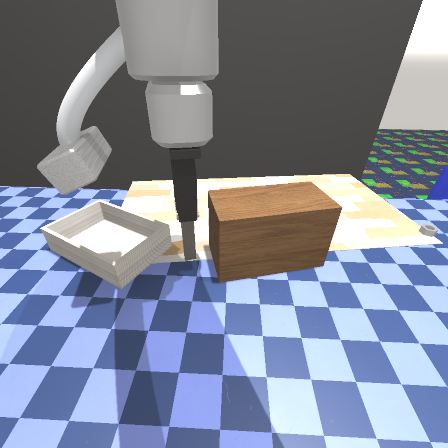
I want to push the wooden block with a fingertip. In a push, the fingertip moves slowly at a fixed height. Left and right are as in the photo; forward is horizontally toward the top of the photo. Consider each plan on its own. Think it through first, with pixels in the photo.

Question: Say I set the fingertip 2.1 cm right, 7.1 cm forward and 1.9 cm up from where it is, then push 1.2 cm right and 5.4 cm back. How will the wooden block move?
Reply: Center of mass: [267, 229]
Path: [212, 205] to [221, 231]
Looking along the push, its line passes 4.7 cm right of the center of mass.
Pushing on the right turns it counterclockwise.
Answer: It slides, and turns counterclockwise by about 25° (seen from above).

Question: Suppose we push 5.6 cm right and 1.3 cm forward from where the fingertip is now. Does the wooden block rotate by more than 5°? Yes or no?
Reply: Center of mass: [267, 229]
Path: [190, 255] to [242, 248]
The line of the push goes through the center of mass.
That leaves almost no lever to turn it.
Answer: No

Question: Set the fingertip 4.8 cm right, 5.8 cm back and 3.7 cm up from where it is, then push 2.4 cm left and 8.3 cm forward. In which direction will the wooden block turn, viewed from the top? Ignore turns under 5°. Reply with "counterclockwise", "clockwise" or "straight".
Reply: Center of mass: [267, 229]
Path: [241, 270] to [214, 213]
Looking along the push, its line passes 5.2 cm left of the center of mass.
Pushing on the left turns it clockwise.
Answer: clockwise

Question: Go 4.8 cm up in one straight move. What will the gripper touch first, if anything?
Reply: Path of the gripper's tip: [190, 255] to [186, 217]
Height above the table: 1.5 cm to 6.3 cm
Nothing is in the way.
Answer: Nothing
